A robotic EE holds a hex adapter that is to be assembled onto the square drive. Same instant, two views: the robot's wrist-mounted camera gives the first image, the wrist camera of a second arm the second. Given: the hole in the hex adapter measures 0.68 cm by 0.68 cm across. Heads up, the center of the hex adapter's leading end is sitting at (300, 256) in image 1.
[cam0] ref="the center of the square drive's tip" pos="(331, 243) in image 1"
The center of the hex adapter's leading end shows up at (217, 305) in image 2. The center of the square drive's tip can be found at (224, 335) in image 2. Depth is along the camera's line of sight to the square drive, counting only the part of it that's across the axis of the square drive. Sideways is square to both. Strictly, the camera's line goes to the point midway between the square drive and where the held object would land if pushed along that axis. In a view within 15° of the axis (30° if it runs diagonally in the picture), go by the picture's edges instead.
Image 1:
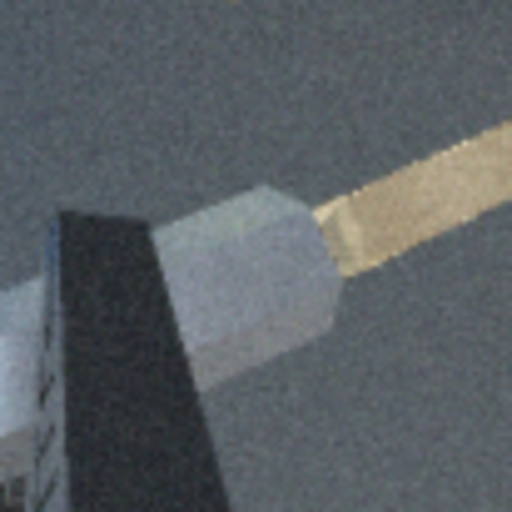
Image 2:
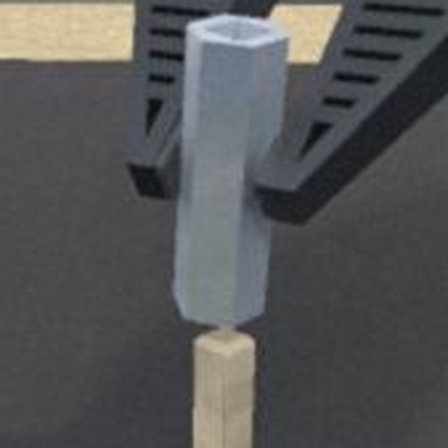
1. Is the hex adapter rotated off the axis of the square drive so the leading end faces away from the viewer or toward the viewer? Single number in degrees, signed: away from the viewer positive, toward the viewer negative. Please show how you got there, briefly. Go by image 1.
If it were straight, the hex adapter would be seen about 57° from end-on
It's seen about 62° from end-on
Its rear end leans 62 - 57 = 5° away from the viewer, so its leading end points toward the viewer
=> -5

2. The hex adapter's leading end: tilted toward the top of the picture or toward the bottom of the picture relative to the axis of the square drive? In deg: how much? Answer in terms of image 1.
1° down

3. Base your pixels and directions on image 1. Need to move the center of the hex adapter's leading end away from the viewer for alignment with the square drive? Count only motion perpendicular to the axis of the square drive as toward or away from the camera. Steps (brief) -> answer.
Image 1: leading end at (300, 256), square drive at (331, 243)
Image 2: leading end at (217, 305), square drive at (224, 335)
Let g be the gap along the axis, d the offset away from image 1's camera, and s the offset downward in image 1
s ≈ -0.1 mm
In image 1 it looks 2.9 mm out along the axis: 0.83 g + 0.56 d = 2.9
In image 2 it looks 4.2 mm out along the axis: 0.88 g - 0.32 d + 0.35 s = 4.2
Solving: g = 4.4 mm, d = -1.3 mm
=> yes

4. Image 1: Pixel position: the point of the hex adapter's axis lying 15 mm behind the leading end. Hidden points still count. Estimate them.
(149, 322)

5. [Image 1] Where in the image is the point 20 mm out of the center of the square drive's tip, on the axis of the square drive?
(144, 331)

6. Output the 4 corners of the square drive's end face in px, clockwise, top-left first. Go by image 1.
(303, 222), (333, 207), (361, 264), (329, 277)

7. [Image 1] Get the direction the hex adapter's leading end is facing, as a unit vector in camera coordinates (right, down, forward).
[0.87, -0.29, 0.39]

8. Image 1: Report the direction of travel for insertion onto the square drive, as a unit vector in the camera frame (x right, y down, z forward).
[0.84, -0.28, 0.47]

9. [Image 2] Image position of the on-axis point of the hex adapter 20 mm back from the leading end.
(227, 177)

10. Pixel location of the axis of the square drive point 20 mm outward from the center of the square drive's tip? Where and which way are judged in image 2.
(227, 205)

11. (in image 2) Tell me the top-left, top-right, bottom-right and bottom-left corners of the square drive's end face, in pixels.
(198, 335), (224, 323), (250, 335), (225, 348)

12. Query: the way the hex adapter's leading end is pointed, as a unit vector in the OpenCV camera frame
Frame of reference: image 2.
[-0.02, 0.88, 0.48]

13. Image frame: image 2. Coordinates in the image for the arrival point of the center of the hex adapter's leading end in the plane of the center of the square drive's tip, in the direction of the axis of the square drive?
(217, 332)

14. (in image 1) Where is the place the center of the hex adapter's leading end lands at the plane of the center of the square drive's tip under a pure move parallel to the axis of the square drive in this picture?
(339, 237)

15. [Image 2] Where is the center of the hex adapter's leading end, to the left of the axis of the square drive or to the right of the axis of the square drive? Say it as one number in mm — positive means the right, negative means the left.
-1.1

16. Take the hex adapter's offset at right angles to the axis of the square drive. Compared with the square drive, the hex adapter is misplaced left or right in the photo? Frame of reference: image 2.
Left

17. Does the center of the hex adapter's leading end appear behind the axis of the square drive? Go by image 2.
yes

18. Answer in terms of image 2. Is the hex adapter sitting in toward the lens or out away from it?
out
